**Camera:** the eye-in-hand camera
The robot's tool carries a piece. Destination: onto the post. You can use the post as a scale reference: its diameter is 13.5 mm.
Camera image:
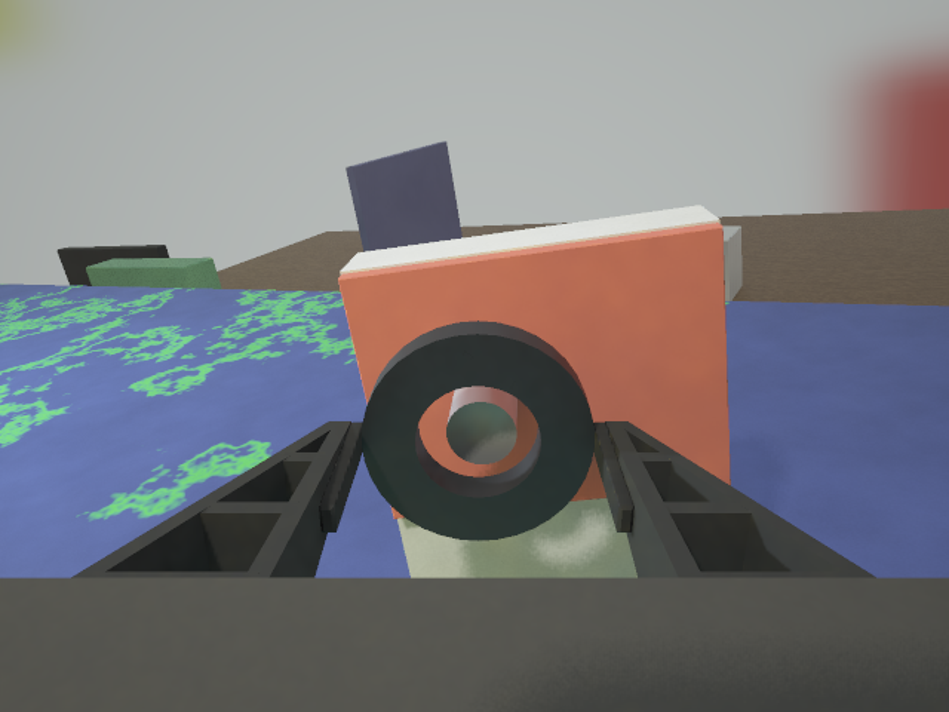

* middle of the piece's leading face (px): (478, 425)
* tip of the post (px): (481, 433)
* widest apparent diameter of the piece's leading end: 221 px
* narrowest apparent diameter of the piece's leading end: 197 px
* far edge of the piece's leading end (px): (467, 517)
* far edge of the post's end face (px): (477, 464)
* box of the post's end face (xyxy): [446, 401, 516, 464]
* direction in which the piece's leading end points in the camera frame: [0.00, -0.36, 0.93]
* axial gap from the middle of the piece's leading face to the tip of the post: 4 mm
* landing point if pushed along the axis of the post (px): (479, 414)

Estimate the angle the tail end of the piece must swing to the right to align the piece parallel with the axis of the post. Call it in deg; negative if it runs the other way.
-3

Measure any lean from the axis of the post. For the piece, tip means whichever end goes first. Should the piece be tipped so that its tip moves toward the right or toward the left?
Its tip should move toward the right.

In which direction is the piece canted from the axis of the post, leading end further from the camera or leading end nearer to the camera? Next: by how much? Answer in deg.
further, 1°

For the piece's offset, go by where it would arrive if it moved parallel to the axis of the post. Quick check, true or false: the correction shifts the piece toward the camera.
False

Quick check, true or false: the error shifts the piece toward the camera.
True
